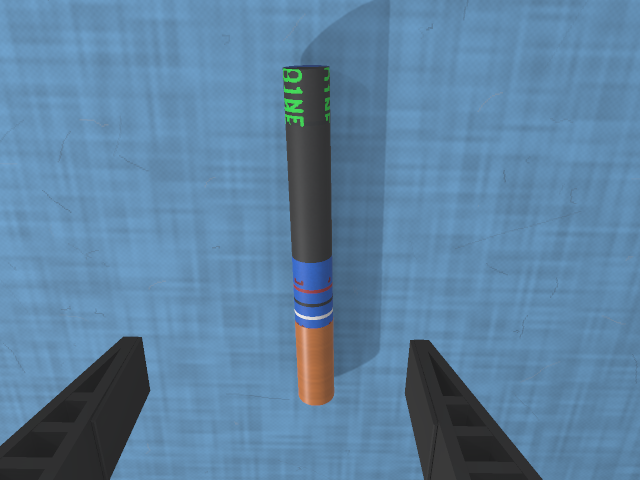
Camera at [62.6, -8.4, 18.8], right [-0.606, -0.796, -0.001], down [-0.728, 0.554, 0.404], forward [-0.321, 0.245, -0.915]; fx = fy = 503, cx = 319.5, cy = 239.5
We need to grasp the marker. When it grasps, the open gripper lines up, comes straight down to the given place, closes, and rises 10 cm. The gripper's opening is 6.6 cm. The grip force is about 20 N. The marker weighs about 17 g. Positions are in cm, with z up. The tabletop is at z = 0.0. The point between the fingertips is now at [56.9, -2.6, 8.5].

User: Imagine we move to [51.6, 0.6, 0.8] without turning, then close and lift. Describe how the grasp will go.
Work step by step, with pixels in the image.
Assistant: Open fingertips: [234, 368] and [384, 370]
Their height above the table: 0.8 cm
Way in: clear.
The fingers overlap it by 0.8 cm from their tips.
Width at the pads: 1.5 cm
Once gripped, the pads press on it about 5° from head-on.
Weight: about 17 g
Center of mass: [312, 254], 5.7 cm horizontally from the middle of where it's gripped
The pads can hold that.
Answer: It's held firmly, and lifts cleanly.
